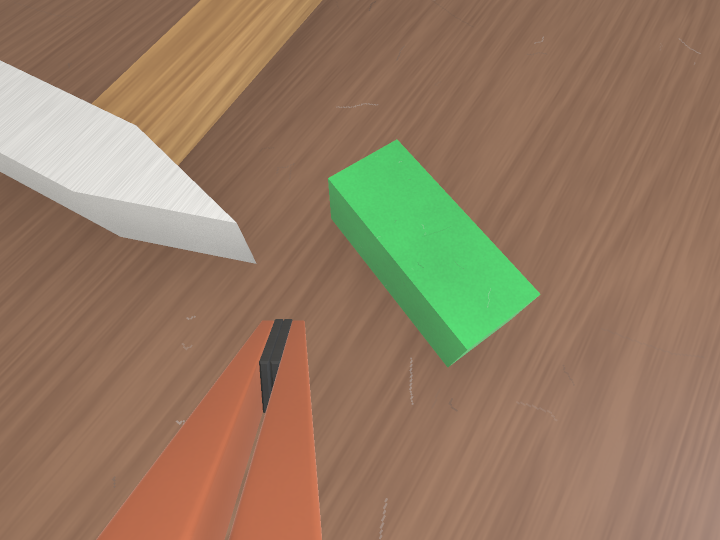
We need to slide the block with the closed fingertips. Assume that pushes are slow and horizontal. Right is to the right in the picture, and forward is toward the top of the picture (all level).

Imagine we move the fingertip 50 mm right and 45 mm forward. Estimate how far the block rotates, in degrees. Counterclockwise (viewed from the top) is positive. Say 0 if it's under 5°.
-30

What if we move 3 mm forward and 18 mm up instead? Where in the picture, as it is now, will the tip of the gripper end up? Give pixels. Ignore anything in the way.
(276, 311)

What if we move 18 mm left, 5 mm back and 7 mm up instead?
(212, 351)
